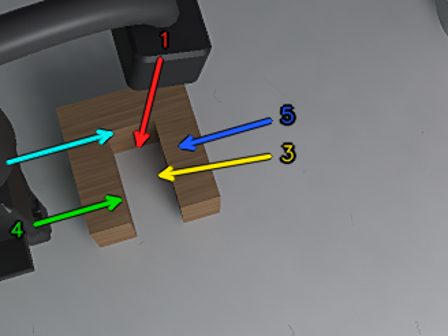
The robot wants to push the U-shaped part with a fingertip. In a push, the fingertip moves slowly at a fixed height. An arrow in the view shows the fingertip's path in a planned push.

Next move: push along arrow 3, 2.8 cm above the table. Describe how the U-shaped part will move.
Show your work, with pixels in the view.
The push goes from (269, 156) to (160, 175).
In the view, it goes mostly left.
The center of mass is at (138, 155). Projected to the push's height, it's at (135, 148).
The push's line passes below the center of mass.
Pushing left, below the center of mass, turns it clockwise.
Answer: It slides, and turns clockwise by about 15° (seen from above).
